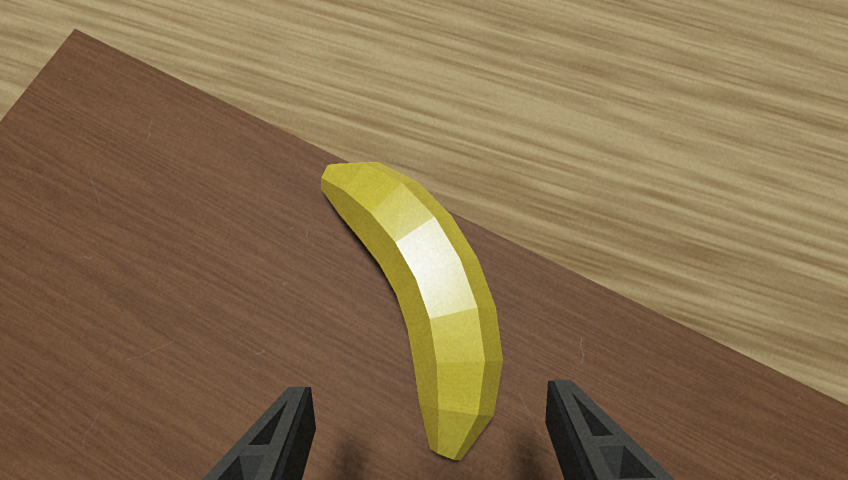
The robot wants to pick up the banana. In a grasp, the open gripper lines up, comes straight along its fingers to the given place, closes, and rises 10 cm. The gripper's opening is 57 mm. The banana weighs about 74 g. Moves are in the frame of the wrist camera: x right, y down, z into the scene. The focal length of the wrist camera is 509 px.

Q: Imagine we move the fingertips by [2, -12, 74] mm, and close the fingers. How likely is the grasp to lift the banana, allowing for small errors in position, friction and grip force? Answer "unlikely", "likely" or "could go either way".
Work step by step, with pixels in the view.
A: Open fingertips: [359, 315] and [505, 311]
Their height above the table: 11 mm
Way in: clear.
The fingers overlap it by 26 mm from their tips.
Width at the pads: 36 mm
Once gripped, the pads press on it about 10° from head-on.
Weight: about 74 g
Center of mass: [424, 282]
The pads can hold that.
Answer: likely

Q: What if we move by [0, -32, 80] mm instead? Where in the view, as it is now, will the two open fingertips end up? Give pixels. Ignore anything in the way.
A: [356, 263] and [498, 260]
